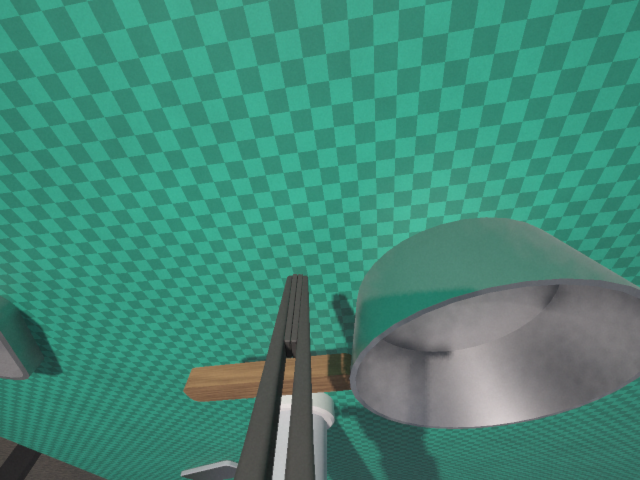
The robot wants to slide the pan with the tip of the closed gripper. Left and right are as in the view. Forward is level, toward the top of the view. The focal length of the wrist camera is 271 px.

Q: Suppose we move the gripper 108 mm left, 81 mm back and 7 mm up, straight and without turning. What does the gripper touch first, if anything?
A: Nothing

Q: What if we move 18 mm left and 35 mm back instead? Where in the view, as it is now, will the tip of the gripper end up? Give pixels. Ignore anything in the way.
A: (268, 326)

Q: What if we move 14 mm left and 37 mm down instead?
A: (279, 234)
